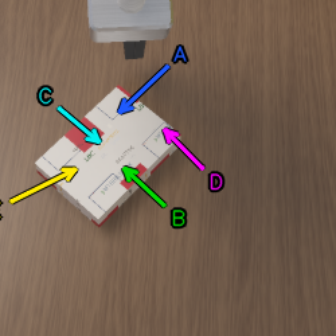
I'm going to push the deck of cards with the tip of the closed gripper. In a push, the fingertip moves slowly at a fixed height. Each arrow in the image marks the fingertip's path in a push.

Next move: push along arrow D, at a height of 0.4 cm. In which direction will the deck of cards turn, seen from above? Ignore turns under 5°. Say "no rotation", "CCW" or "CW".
CCW
